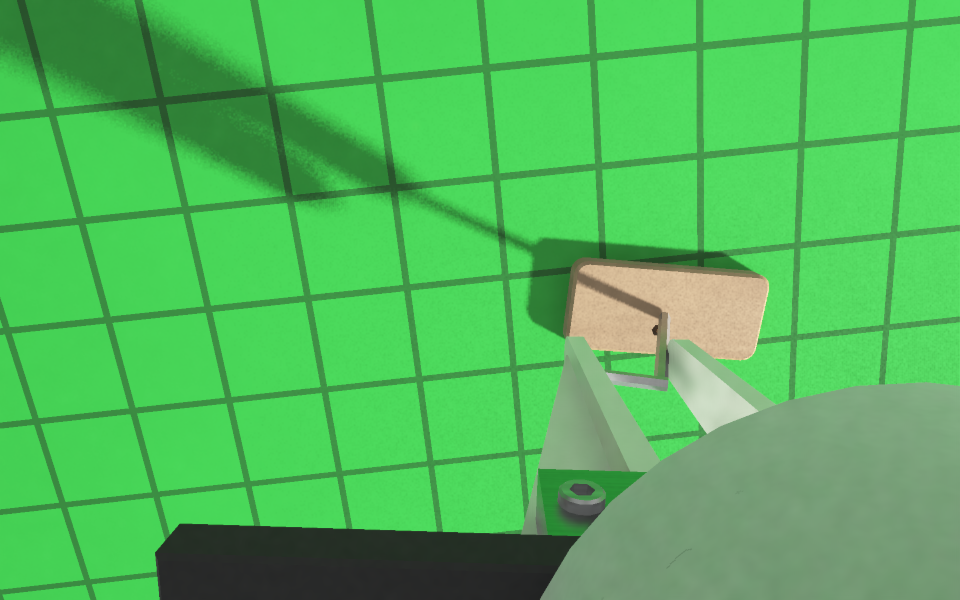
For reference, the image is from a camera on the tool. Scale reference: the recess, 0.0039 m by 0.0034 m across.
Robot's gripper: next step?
Swing the held hex key's back end 19 degrees to the right and 2 degrees toward the top of the picture, pivoting on its tip. Twist it 4 degrees clockwise, as seen from its back end. Shift the held hex key 0.16 cm to the left and 0.45 cm toward the bottom of the picture. Then guide it straight in.
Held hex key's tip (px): (664, 316)
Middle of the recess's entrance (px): (657, 330)
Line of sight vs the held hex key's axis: 19 degrees
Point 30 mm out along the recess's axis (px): (694, 366)
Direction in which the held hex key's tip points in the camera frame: [0.28, -0.30, 0.91]
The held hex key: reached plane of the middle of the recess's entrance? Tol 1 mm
Yes
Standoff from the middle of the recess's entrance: 0.06 cm
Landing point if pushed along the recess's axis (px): (664, 315)
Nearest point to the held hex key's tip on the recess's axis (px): (658, 330)
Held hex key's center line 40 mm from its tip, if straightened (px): (718, 365)
